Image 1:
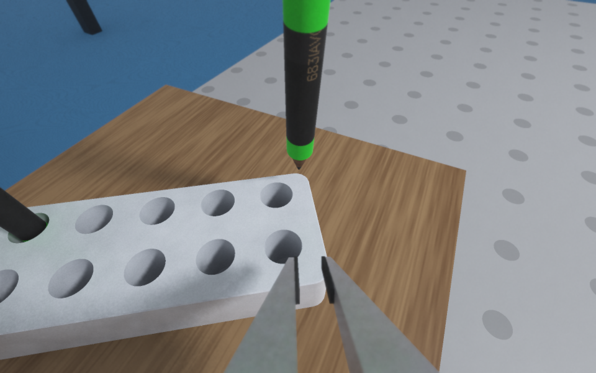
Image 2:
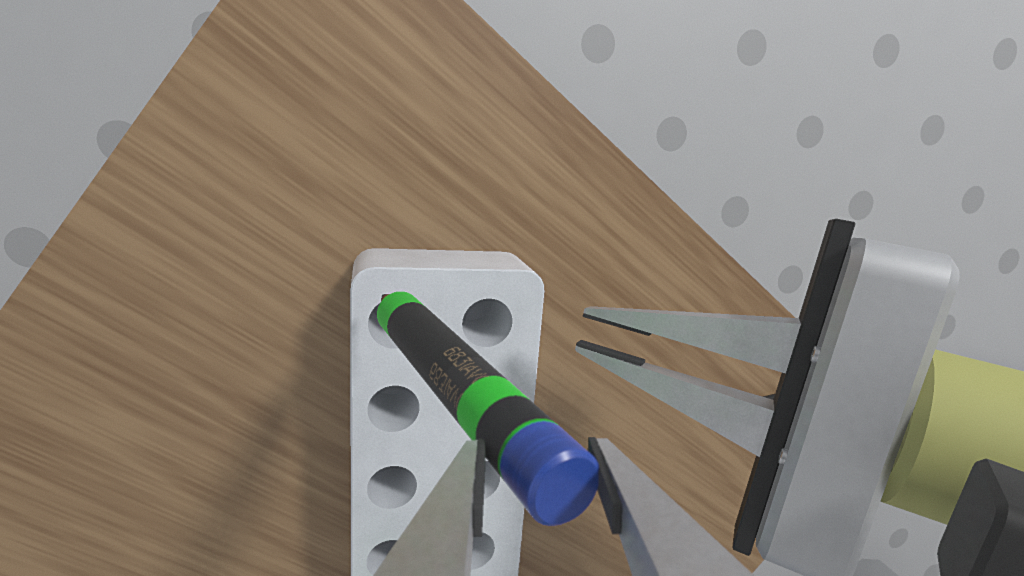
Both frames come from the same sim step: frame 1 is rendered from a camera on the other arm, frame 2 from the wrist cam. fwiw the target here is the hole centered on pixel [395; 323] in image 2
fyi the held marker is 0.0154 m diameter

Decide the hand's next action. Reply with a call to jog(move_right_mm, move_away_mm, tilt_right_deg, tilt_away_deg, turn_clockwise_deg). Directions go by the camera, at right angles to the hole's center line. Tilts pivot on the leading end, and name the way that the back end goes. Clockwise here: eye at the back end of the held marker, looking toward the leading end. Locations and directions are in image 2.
jog(3.4, 17.3, -13, -1, 0)
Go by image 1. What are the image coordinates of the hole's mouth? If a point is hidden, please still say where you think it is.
(276, 194)
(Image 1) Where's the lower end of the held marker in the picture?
(298, 168)
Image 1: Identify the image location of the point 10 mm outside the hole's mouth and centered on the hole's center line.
(275, 185)
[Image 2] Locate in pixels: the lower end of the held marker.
(383, 296)
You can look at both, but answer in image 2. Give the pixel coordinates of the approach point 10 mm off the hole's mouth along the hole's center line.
(396, 331)
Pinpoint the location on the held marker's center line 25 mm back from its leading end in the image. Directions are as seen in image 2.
(401, 315)
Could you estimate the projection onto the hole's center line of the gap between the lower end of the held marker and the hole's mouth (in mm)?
17
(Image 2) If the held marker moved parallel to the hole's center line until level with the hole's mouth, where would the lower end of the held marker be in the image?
(382, 284)
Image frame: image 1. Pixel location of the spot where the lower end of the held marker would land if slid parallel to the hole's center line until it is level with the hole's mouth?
(299, 185)
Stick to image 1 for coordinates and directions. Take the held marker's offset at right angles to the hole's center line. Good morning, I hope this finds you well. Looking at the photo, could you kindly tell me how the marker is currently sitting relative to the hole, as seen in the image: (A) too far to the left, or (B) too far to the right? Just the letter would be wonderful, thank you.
B
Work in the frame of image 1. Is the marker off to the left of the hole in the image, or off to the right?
It's off to the right.
